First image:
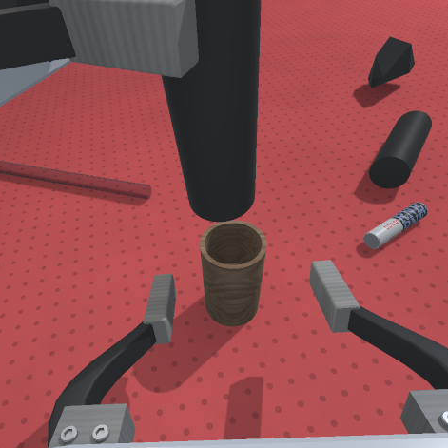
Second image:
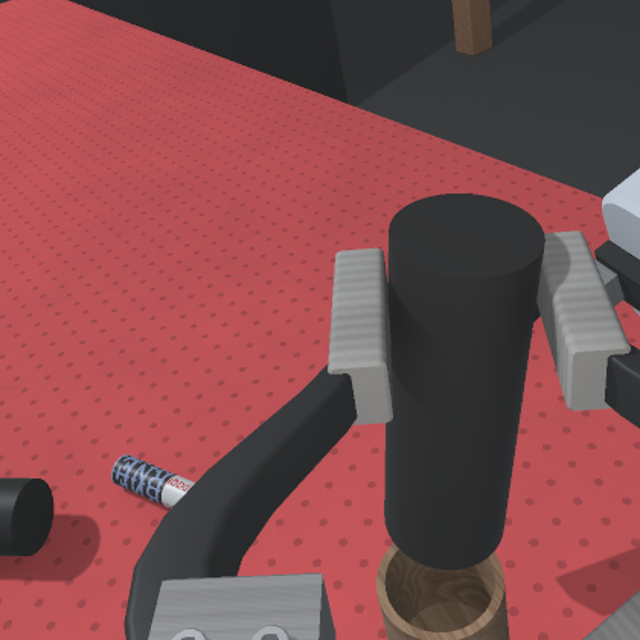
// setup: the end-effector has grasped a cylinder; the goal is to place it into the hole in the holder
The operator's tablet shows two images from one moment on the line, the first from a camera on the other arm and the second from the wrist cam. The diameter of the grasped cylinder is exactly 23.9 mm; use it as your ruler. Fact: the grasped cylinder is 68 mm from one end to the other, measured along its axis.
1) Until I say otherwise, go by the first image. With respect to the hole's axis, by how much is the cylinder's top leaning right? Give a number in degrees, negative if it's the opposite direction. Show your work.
Leading end at (221, 196)
50 mm back along its center line: (207, 45)
If it were straight, that would be at (219, 32)
The difference has a component of 11.0 px left
At about 4.24 px/mm, that's 11.0 / 4.24 = 2.6 mm
Its top leans asin(2.6 / 50) = 3° that way, so its leading end points right
Answer: -3

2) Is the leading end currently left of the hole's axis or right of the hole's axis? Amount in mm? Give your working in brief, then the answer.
Leading end at (221, 196), hole at (232, 242)
Gap along the axis ≈ 26.3 mm
Pushed straight in, it lands at (222, 245)
Its miss has a component of 10.7 px left
Scale that way ≈ 2.36 px/mm
Offset = 10.7 / 2.36 = 4.5 mm
Answer: Left, 4.5 mm

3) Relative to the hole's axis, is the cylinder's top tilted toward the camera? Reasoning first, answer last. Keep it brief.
If it were straight, the cylinder would be seen about 51° from end-on
It's seen about 44° from end-on
Its top leans 51 - 44 = 7° toward the camera, so its leading end points away from the camera
Answer: Yes

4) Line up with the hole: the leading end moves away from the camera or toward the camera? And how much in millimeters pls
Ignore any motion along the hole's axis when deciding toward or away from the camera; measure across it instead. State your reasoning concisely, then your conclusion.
The first image: leading end at (221, 196), hole at (232, 242)
The second image: leading end at (443, 516), hole at (439, 579)
Let g be the gap along the axis, d the offset away from the first image's camera, and s the offset to the right in the first image
s ≈ -4.5 mm
In the first image it looks 16.8 mm out along the axis: 0.68 g + 0.73 d + 0.02 s = 16.8
In the second image it looks 2.9 mm across the axis (right is positive): -0.94 d - 0.35 s = 2.9
Solving: g = 26.4 mm, d = -1.4 mm
Answer: Away, 1.4 mm
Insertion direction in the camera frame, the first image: [0.08, 0.63, 0.77]
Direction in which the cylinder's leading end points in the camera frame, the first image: [0.14, 0.53, 0.84]
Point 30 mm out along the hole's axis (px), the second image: (425, 491)
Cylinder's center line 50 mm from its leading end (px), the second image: (458, 322)
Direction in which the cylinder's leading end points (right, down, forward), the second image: [0.02, 0.84, 0.54]
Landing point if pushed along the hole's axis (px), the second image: (455, 593)

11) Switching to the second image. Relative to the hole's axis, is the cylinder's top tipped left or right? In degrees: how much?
Right, 8°

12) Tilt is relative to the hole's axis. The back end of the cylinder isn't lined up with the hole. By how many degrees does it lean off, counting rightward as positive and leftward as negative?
+8°
